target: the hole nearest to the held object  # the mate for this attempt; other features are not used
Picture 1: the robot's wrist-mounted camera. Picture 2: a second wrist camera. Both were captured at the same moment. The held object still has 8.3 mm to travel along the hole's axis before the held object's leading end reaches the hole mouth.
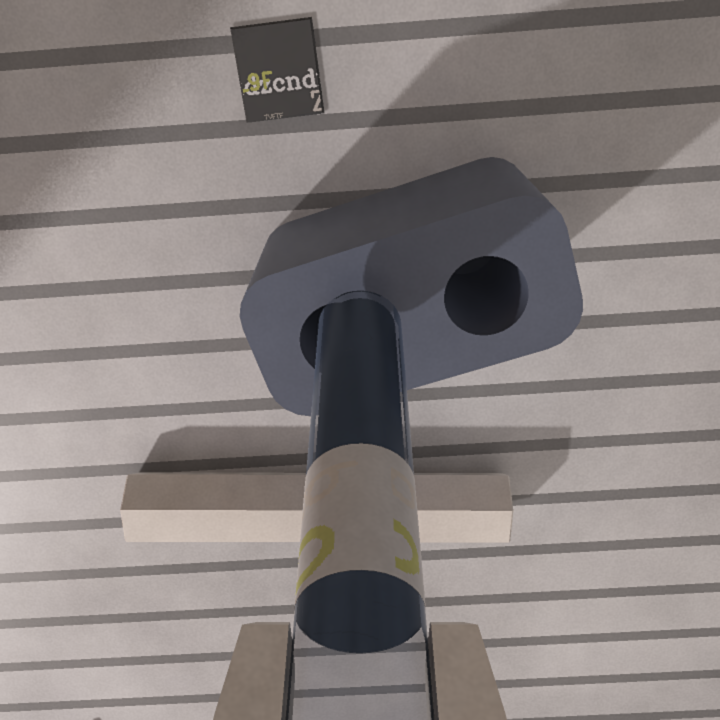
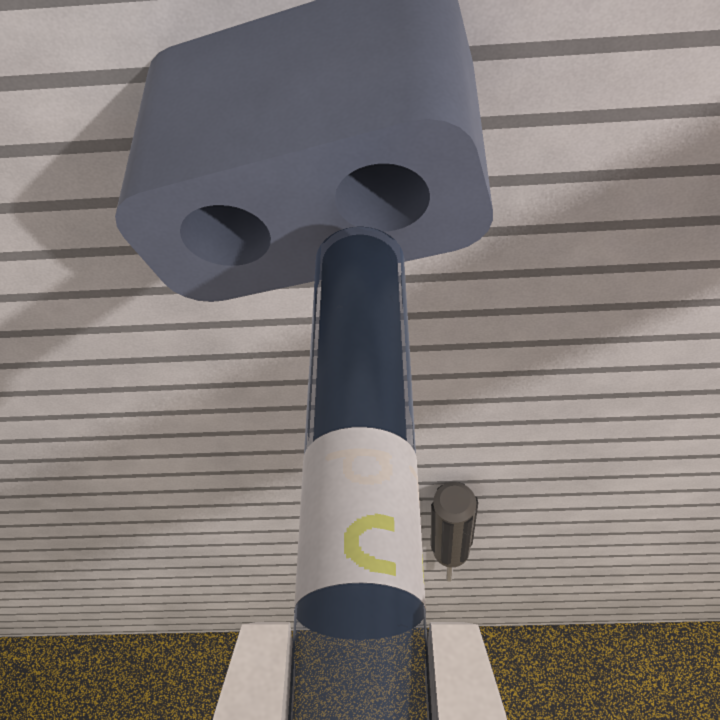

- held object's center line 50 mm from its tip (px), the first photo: (359, 500)
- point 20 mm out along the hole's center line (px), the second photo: (384, 283)
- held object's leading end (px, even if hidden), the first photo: (359, 324)

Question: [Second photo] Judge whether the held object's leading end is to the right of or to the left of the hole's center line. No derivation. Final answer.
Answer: left

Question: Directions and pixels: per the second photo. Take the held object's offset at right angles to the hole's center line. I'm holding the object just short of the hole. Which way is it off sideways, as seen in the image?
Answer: Left.
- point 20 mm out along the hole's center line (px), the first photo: (337, 381)
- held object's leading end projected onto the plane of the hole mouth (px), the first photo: (360, 309)
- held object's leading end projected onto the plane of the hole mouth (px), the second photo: (359, 226)
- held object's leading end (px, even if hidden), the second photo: (360, 258)
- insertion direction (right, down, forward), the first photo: [0.00, -0.42, 0.91]
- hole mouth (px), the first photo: (340, 340)
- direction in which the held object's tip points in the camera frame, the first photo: [0.00, -0.57, 0.82]

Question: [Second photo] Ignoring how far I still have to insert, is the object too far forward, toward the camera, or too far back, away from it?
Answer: It's too far back.

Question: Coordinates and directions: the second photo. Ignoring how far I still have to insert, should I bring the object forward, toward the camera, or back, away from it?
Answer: I should bring it forward.
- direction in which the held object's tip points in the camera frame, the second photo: [0.00, -0.74, 0.68]
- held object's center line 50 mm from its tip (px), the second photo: (360, 480)
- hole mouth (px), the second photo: (382, 199)

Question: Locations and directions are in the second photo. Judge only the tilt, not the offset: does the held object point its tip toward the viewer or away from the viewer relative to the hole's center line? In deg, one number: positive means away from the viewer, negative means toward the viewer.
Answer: +10

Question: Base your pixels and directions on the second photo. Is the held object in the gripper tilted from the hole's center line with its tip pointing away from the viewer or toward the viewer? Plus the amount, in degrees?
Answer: away, 10 degrees

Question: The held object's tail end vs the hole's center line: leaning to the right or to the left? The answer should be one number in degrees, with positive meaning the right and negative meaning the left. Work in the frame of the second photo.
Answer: 0
